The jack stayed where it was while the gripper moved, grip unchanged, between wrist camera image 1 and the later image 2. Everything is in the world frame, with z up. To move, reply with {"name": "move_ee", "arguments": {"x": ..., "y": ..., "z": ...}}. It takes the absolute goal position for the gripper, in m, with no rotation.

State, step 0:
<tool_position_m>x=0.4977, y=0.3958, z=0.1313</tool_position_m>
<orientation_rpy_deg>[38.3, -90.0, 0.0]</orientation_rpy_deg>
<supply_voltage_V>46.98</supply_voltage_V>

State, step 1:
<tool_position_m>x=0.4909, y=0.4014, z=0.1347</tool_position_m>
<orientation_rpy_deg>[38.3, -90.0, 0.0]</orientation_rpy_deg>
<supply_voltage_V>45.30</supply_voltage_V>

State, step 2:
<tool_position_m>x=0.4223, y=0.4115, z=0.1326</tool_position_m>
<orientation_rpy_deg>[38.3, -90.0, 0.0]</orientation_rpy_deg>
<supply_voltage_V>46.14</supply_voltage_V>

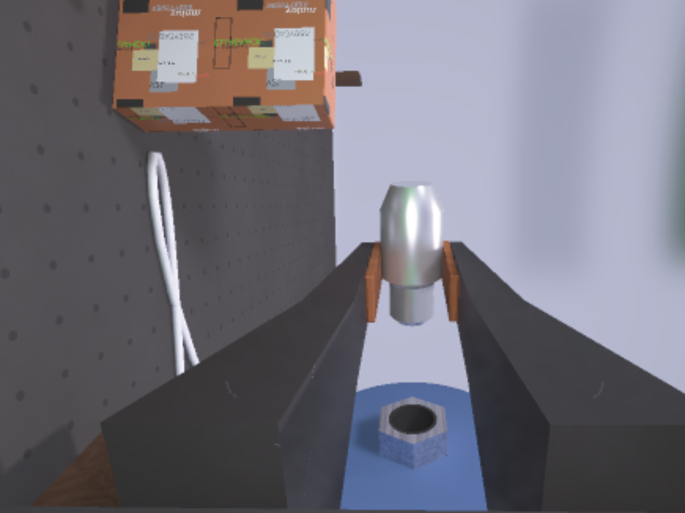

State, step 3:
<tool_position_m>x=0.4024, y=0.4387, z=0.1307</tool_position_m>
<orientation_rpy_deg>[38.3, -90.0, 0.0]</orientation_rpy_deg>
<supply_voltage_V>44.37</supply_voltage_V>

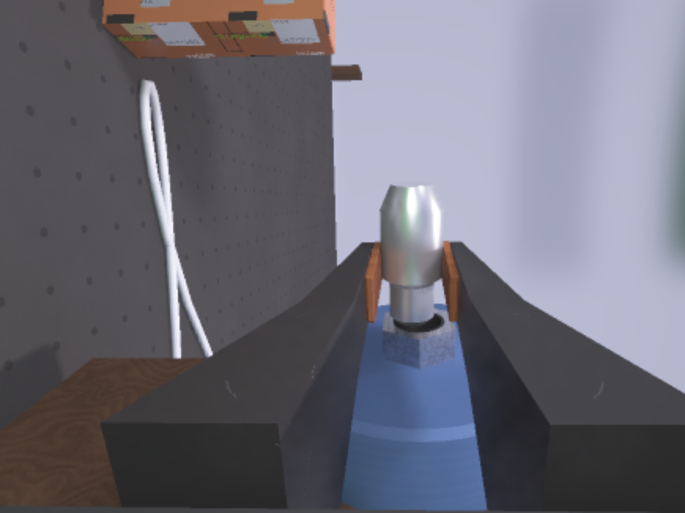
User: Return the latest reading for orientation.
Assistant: [38.3, -90.0, 0.0]
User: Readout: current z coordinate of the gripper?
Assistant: 0.1307
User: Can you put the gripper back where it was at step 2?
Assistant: {"name": "move_ee", "arguments": {"x": 0.4223, "y": 0.4115, "z": 0.1326}}
